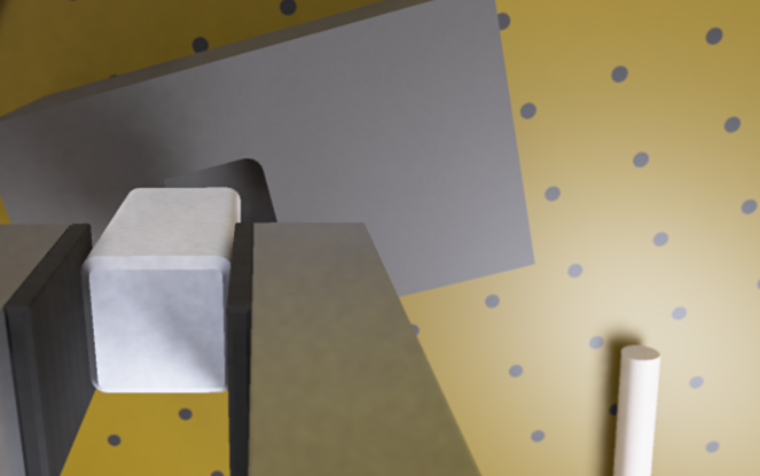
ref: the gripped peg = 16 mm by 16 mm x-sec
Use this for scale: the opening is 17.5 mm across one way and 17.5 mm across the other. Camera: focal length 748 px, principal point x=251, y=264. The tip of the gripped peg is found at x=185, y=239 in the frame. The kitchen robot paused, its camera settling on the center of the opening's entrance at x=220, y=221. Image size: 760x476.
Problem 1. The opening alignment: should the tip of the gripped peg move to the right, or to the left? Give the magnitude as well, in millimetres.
4 mm right

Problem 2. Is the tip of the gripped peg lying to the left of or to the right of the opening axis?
Left

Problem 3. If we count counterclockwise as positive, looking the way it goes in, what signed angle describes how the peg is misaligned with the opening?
-15°

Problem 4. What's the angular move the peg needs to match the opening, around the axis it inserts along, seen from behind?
15 degrees counterclockwise

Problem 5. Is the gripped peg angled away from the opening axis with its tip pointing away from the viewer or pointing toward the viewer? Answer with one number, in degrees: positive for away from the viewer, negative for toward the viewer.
0

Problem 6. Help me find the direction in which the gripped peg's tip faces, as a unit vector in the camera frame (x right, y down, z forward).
[0.01, -0.34, 0.94]

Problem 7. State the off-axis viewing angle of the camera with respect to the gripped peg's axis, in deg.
19

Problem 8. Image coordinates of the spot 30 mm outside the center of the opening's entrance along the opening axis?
x=207, y=292

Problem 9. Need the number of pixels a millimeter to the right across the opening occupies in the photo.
6.3

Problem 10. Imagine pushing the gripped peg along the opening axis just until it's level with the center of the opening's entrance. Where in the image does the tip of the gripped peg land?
x=191, y=220
